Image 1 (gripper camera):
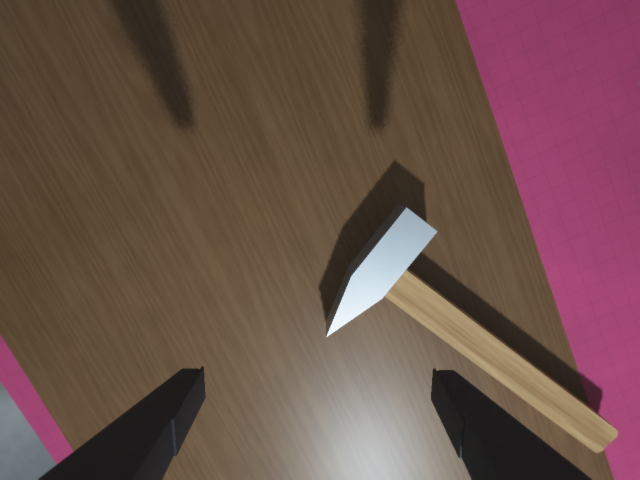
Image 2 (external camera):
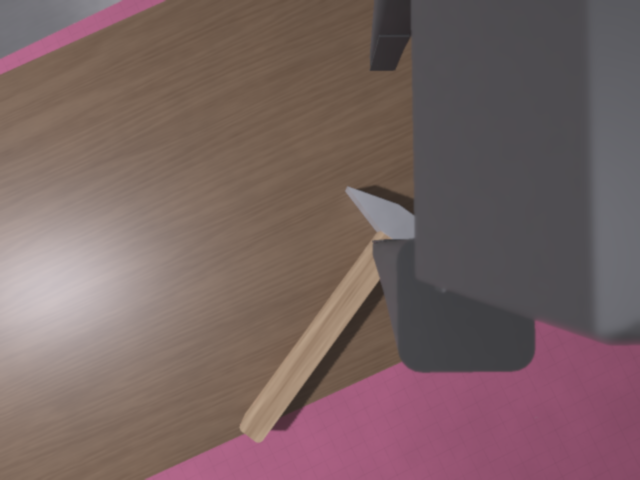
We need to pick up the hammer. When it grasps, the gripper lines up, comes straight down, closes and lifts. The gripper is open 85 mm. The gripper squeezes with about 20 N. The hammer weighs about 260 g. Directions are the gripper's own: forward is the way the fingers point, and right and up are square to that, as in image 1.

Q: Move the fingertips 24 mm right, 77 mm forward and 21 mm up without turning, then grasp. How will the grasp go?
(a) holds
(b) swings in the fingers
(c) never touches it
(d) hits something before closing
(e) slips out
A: a
